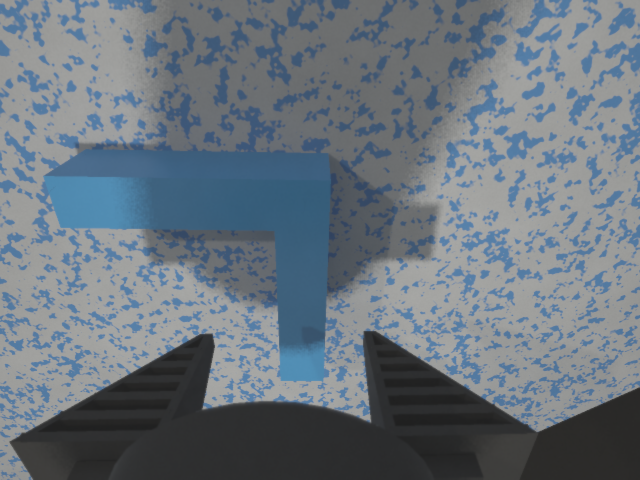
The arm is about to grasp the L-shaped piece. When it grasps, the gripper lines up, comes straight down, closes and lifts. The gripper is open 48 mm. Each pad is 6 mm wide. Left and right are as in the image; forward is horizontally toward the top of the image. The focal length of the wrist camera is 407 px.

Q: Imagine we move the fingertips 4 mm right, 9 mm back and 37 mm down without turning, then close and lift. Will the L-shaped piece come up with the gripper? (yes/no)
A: yes
